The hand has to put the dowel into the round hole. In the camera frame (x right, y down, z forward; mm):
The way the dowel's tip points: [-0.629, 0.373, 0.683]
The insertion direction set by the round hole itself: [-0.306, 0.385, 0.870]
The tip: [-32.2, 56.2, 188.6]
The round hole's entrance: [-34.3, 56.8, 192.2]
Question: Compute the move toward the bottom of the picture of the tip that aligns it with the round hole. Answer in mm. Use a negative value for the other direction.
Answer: -0.9

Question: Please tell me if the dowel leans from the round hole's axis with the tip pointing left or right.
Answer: left

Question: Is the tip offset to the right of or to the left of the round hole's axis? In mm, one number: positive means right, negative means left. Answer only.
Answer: 0.9

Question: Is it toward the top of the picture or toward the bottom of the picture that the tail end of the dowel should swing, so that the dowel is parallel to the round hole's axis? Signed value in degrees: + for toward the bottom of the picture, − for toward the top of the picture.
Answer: 4
